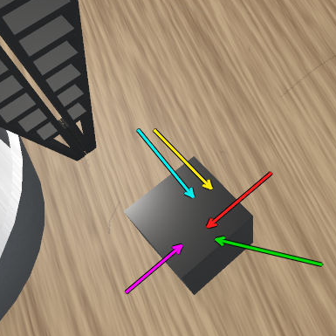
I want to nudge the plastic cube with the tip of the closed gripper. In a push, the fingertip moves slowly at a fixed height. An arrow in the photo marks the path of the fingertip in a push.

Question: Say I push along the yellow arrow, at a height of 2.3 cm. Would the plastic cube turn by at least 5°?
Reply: Yes.
